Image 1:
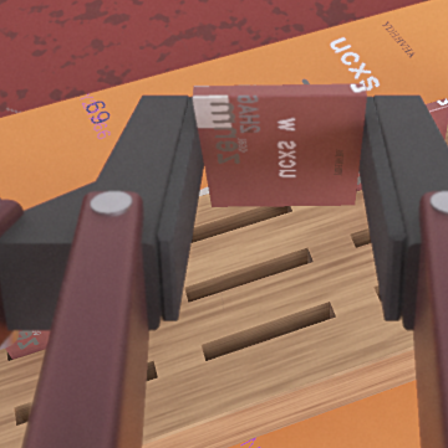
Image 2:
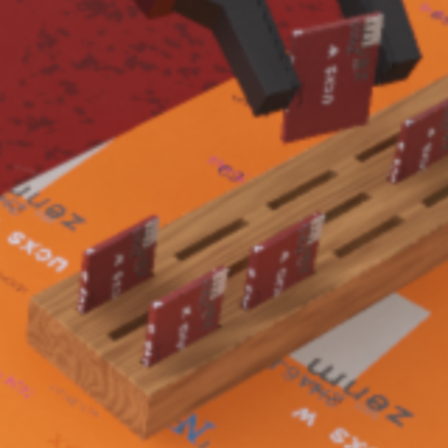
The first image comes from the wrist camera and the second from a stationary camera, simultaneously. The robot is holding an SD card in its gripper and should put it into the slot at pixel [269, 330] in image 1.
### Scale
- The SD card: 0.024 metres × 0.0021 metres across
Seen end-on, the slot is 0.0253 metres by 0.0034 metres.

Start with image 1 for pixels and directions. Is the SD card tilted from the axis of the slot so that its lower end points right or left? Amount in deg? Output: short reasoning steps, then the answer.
Lower end at (283, 201)
30 mm back along its center line: (279, 98)
If it were straight, that would be at (275, 85)
The difference has a component of 3.4 px right
At about 7.1 px/mm, that's 3.4 / 7.1 = 0.5 mm
Its upper end leans asin(0.5 / 30) = 1° that way, so its lower end points left
Final answer: left, 1°
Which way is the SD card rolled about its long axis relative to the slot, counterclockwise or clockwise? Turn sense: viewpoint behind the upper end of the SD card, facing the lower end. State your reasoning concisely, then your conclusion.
Across its lower end, its midline runs from (211, 202) to (354, 200)
Matched to the slot, that would run from (214, 222) to (349, 180)
So it's rolled about 19° clockwise
Final answer: clockwise
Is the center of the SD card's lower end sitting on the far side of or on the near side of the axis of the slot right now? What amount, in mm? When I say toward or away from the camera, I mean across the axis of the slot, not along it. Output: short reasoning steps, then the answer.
Image 1: lower end at (283, 201), slot at (269, 330)
Image 2: lower end at (324, 132), slot at (302, 189)
Let g be the gap along the axis, d the offset away from image 1's camera, and s the offset to the right in image 1
s ≈ 4.6 mm
In image 1 it looks 20.5 mm out along the axis: 0.42 g + 0.91 d - 0.03 s = 20.5
In image 2 it looks 15.2 mm out along the axis: 0.79 g - 0.48 d - 0.38 s = 15.2
Solving: g = 27.5 mm, d = 10.0 mm
Final answer: far side, 10.0 mm
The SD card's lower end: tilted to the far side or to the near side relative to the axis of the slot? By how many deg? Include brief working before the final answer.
If it were straight, the SD card would be seen about 33° from end-on
It's seen about 29° from end-on
Its upper end leans 33 - 29 = 4° to the near side, so its lower end points to the far side
Final answer: far side, 4°
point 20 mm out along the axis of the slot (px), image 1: (262, 279)
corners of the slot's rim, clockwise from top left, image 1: (200, 344), (329, 301), (336, 317), (205, 361)
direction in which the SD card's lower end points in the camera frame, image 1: [0.02, 0.59, 0.80]
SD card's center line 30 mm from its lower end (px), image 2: (336, 30)
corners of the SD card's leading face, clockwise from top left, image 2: (280, 140), (363, 120), (367, 124), (284, 144)
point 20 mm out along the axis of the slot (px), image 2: (313, 130)
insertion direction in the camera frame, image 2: [-0.01, 0.68, 0.73]
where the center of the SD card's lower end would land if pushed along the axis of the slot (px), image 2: (307, 215)
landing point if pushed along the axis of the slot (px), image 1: (288, 279)
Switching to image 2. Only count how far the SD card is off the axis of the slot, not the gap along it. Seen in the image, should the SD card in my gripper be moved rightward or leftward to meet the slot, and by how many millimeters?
Leftward, 2.7 mm
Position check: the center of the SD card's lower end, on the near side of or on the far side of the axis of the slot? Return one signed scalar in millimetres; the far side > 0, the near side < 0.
-10.7
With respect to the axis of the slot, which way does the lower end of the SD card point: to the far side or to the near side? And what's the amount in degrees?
near side, 3°
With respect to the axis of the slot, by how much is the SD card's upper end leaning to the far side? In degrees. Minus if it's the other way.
+3
